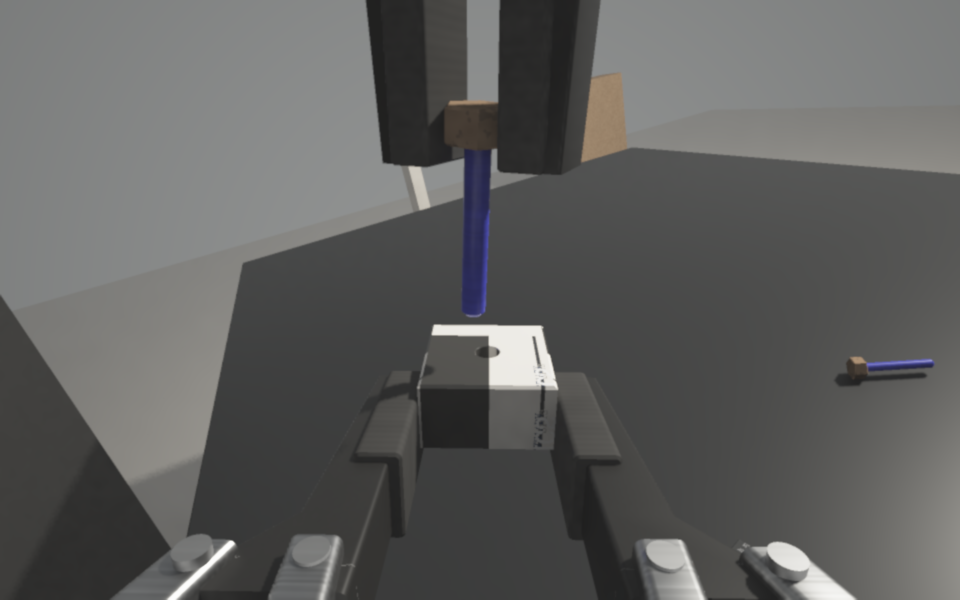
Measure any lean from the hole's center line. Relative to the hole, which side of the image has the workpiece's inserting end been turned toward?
Left
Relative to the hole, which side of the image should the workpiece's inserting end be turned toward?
Right
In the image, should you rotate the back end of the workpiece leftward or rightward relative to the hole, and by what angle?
Leftward, 1.7°
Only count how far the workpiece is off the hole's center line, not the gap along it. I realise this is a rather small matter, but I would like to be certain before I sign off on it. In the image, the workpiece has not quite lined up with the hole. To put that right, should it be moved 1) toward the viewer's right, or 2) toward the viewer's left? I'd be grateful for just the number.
1
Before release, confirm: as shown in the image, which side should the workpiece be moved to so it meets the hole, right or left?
Right
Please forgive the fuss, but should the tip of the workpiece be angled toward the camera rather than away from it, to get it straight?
Yes
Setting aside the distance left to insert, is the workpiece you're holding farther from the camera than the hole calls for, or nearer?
Nearer
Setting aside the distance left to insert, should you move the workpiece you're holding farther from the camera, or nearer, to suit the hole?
Farther
